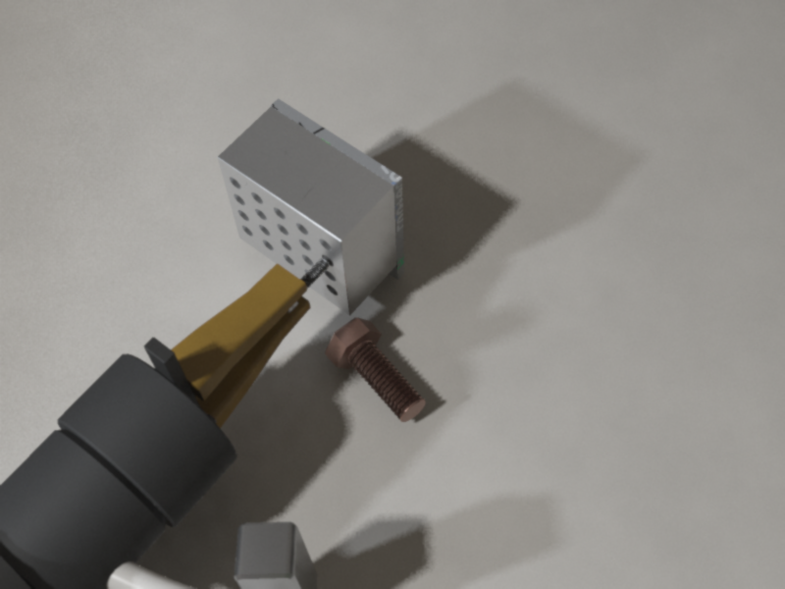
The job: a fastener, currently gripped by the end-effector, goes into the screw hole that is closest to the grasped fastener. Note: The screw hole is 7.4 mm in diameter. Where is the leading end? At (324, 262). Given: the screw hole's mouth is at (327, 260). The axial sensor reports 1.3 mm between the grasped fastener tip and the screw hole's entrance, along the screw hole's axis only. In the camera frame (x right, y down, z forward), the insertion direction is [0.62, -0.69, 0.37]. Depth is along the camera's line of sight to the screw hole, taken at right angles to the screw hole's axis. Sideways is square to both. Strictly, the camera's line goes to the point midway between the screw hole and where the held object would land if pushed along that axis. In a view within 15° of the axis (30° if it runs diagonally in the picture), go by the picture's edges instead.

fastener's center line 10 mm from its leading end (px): (311, 276)
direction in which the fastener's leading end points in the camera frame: [0.62, -0.67, 0.41]
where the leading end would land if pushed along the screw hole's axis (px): (326, 260)
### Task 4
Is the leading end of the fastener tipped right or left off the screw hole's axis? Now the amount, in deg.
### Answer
right, 1 degree
